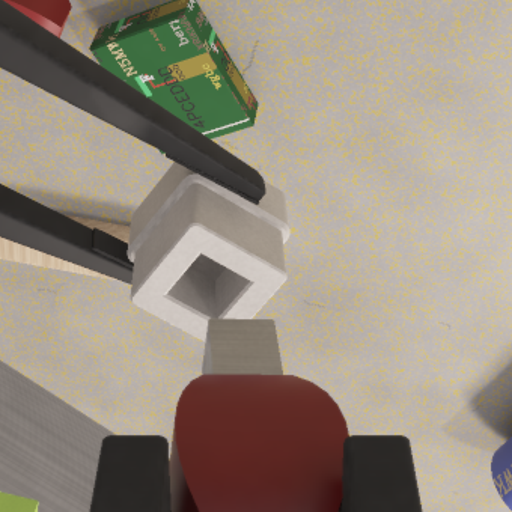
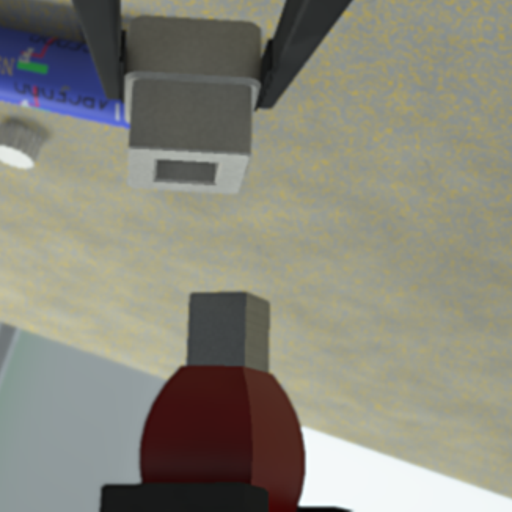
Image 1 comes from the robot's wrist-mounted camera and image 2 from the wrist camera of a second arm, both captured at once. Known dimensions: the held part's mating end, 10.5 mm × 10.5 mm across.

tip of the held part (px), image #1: (237,342)
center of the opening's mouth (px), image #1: (208,289)
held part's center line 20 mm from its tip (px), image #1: (249,443)
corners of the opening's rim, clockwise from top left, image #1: (200,254), (250,282), (215,322), (166,295)
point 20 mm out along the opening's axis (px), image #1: (208,367)
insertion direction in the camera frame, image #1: [-0.04, -0.42, 0.91]
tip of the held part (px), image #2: (230,296)
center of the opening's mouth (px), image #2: (186,172)
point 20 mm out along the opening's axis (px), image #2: (181,281)
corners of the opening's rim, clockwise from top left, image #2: (157,160), (219,163), (214,184), (155,181)
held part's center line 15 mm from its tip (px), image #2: (227,387)
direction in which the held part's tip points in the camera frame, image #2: [0.06, -0.94, 0.34]
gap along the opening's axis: 22.1 mm
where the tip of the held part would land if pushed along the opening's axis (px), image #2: (232,175)
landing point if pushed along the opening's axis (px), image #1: (234,257)
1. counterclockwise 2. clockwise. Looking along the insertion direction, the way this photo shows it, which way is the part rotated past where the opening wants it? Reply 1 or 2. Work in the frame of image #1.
1
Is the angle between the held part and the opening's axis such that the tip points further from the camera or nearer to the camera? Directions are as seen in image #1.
nearer
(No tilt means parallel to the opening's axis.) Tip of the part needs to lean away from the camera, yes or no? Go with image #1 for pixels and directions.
Yes
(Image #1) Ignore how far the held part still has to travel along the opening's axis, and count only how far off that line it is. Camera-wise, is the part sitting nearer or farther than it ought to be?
nearer
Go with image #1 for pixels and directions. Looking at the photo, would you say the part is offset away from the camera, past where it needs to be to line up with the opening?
No
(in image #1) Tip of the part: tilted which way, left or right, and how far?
3.6° to the left
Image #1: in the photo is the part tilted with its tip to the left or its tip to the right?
left
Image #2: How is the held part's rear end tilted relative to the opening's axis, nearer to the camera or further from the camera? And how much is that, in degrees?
4.5° further
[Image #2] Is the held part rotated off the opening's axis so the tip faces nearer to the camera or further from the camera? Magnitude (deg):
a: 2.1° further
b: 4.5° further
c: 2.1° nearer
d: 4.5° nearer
d
